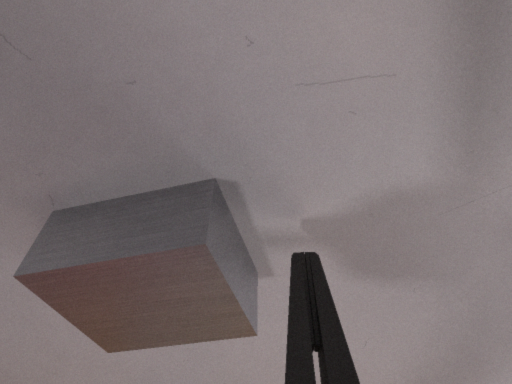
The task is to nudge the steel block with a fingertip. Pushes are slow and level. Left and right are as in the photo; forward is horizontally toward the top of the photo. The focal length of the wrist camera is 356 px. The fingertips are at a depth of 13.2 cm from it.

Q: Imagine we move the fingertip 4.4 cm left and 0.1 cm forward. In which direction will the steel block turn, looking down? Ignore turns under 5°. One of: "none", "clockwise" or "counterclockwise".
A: counterclockwise
